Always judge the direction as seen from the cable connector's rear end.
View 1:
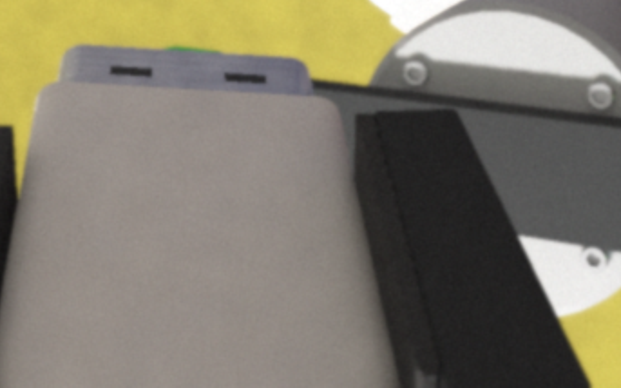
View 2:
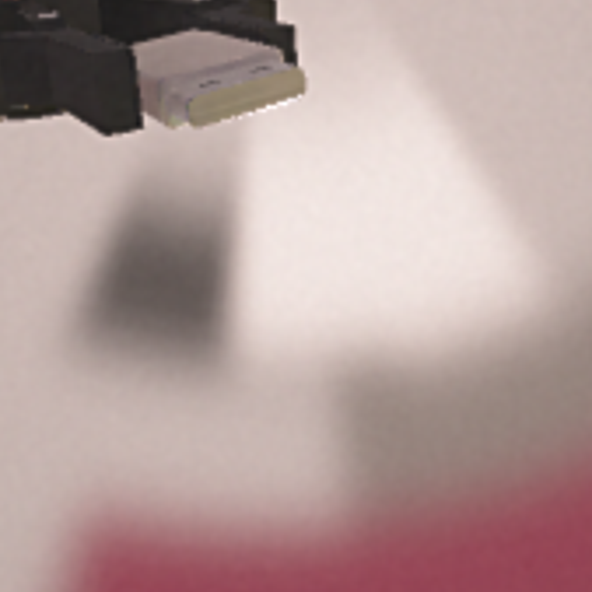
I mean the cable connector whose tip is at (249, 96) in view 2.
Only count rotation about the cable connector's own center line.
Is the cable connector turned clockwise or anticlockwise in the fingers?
clockwise
